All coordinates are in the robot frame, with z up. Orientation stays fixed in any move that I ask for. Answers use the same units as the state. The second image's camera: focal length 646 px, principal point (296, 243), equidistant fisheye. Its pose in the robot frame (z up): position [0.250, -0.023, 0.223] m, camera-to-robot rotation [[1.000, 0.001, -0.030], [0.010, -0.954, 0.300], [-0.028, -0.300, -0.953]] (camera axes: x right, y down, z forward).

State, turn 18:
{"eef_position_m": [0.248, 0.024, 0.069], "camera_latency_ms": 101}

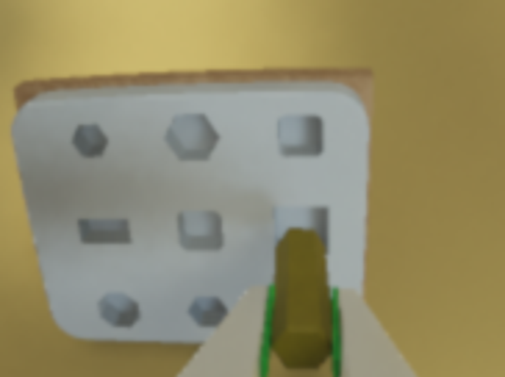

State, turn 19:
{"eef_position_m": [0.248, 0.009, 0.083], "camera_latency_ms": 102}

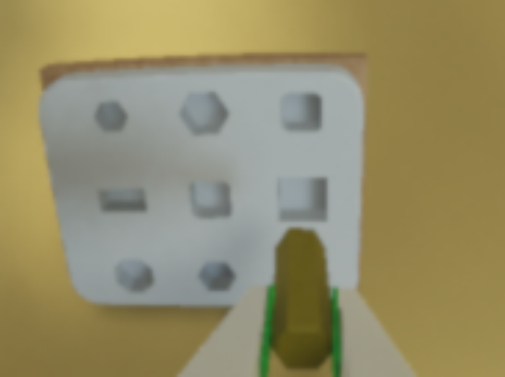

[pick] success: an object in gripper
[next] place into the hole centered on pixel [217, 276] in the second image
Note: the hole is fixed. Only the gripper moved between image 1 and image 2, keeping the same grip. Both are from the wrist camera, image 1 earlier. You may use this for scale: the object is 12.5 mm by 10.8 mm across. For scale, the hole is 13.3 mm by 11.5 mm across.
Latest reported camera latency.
102 ms

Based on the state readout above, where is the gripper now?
[0.248, 0.009, 0.083]

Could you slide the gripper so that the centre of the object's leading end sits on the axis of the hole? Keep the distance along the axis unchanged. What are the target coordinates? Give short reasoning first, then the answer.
Now at [0.248, 0.009, 0.083]
Move by [-0.029, -0.023, -0.025]
x: 0.248 - 0.029 = 0.219
y: 0.009 - 0.023 = -0.014
z: 0.083 - 0.025 = 0.058
Answer: [0.219, -0.014, 0.058]
